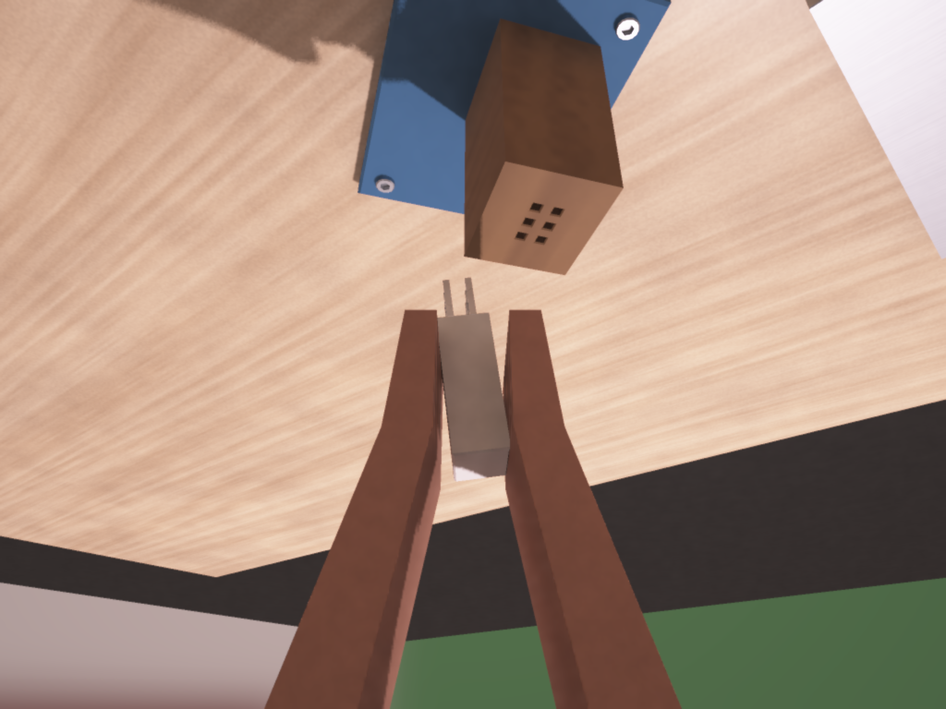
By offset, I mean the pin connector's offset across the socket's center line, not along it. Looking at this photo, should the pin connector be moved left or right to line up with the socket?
It should be moved right.

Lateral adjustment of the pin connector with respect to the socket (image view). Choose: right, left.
Right

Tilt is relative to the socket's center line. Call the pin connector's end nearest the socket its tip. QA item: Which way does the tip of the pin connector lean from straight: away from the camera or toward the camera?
The tip leans 2° toward the camera.

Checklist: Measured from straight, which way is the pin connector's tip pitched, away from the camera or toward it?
The tip is pitched 2° toward the camera.

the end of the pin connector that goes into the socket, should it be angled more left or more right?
right

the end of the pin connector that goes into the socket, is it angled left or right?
left

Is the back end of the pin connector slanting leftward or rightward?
It slants rightward.

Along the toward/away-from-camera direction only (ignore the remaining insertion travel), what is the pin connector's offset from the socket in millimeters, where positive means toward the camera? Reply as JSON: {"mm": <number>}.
{"mm": -6}

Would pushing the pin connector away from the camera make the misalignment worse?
Yes

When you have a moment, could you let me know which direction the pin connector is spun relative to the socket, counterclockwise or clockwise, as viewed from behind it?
Counterclockwise

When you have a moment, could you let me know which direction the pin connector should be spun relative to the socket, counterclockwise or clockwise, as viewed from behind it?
Clockwise
